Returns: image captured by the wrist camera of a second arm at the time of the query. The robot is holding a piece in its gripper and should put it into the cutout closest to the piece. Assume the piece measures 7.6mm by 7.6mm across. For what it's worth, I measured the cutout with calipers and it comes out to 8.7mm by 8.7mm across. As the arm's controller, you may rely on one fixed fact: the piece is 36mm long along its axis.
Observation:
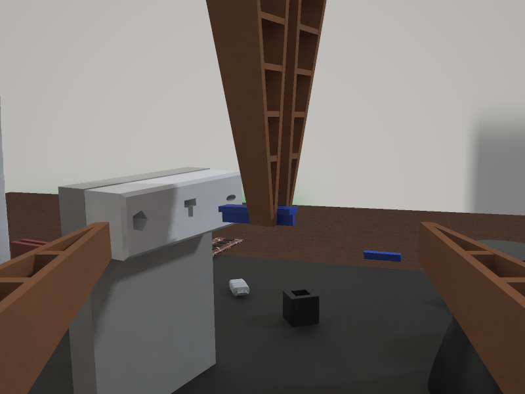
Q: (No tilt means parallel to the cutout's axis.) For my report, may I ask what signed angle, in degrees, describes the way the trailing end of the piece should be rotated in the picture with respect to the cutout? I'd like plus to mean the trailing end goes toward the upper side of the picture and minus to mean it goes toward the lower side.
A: -3°

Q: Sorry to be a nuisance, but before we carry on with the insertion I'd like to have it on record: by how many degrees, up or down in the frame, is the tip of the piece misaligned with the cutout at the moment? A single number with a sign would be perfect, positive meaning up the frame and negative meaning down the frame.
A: -3°

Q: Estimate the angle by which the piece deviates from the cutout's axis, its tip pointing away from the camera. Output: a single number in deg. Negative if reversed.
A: 0

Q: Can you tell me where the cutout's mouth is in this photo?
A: x=190, y=208

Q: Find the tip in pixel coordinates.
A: x=223, y=213

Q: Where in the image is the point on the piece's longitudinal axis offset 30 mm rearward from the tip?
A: x=280, y=216

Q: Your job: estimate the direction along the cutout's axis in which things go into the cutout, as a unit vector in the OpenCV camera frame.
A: [-0.85, -0.07, 0.52]

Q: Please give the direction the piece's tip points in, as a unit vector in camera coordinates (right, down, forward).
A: [-0.86, -0.02, 0.51]

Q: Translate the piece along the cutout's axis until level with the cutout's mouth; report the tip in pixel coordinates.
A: x=190, y=209
